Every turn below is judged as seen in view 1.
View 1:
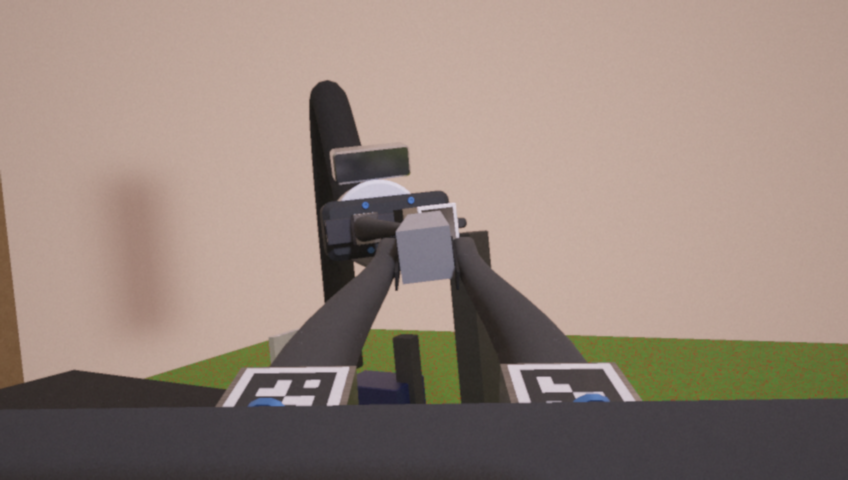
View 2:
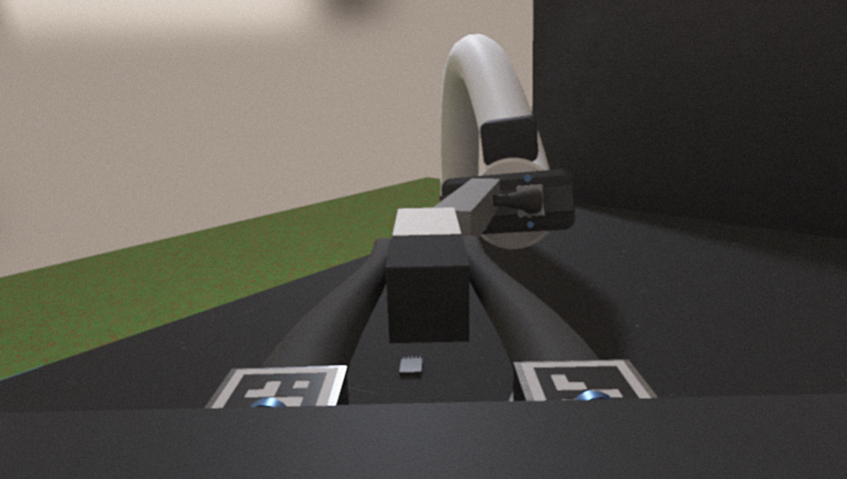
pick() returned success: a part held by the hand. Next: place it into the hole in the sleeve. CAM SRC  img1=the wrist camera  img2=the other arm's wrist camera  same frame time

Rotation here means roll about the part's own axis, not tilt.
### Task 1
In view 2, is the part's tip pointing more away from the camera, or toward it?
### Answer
toward

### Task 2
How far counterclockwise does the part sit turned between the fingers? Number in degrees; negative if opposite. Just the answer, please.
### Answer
+6
